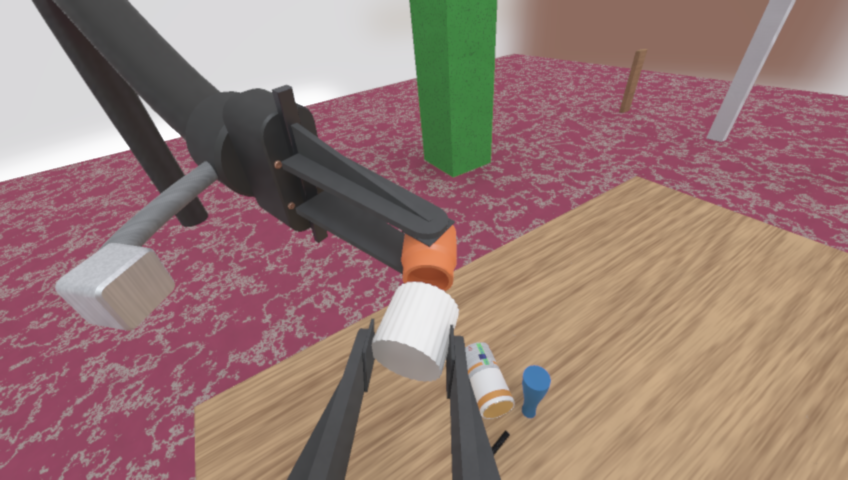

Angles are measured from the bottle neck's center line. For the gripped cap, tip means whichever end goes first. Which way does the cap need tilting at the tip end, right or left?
Left

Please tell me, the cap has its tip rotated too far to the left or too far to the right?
Too far to the right.

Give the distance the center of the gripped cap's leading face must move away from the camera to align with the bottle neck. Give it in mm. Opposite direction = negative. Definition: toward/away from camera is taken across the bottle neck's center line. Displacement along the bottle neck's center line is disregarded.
-0.1

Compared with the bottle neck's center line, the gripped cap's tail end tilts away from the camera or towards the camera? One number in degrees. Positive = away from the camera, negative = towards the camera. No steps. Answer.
0
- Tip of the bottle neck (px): x=427, y=280
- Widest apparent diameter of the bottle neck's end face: 49 px
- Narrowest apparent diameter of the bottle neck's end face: 30 px
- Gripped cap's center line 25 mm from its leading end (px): x=408, y=351
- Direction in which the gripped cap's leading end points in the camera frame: [0.32, -0.65, 0.69]
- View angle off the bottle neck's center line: 53°
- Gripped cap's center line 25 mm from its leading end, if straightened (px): x=423, y=354
